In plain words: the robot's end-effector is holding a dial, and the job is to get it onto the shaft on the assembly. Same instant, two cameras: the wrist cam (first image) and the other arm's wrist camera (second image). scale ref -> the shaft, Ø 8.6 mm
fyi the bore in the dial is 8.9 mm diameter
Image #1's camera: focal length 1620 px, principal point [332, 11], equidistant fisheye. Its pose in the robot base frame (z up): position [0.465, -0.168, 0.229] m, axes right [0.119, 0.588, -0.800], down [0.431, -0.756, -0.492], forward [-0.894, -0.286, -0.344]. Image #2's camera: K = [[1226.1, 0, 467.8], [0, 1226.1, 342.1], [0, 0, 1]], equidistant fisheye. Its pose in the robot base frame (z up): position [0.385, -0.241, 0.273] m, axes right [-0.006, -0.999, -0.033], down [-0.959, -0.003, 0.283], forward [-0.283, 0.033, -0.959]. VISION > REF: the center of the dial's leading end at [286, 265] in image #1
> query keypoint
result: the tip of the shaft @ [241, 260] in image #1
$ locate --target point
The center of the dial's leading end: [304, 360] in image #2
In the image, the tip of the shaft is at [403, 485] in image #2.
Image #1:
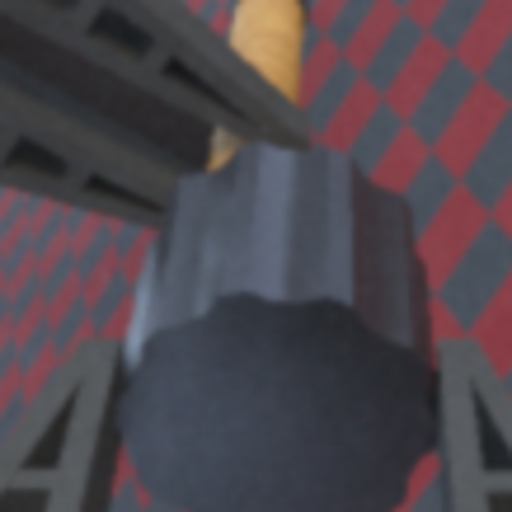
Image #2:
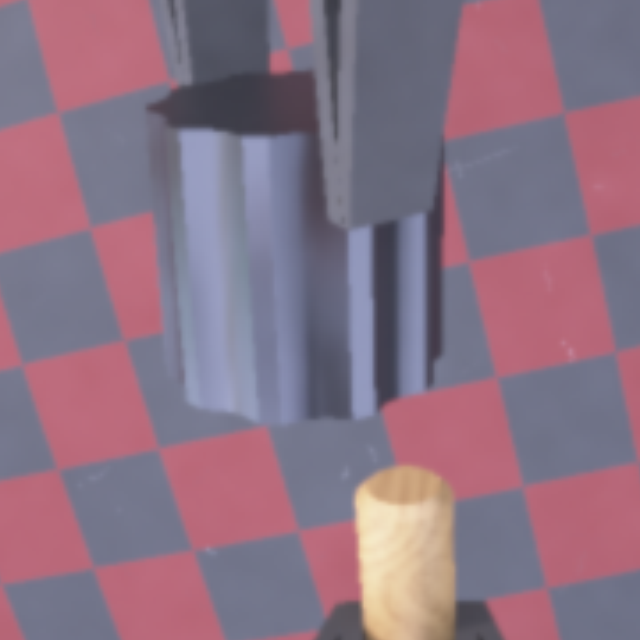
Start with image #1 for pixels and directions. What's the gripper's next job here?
Move the dial 0.004 m to the left and 0.007 m further from the camera. Then push it straight on.
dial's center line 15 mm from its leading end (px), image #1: [280, 368]
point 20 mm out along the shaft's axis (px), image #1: [228, 381]
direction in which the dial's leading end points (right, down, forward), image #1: [0.01, -0.38, 0.93]
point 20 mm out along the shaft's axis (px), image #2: [395, 273]
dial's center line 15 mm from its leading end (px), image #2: [298, 188]
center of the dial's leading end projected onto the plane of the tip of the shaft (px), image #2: [315, 485]
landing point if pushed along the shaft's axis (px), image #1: [290, 197]
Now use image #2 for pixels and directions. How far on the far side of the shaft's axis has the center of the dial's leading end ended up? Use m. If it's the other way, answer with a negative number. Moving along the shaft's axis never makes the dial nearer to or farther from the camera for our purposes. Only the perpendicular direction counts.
0.001
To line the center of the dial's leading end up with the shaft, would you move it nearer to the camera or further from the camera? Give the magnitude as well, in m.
nearer, 0.001 m
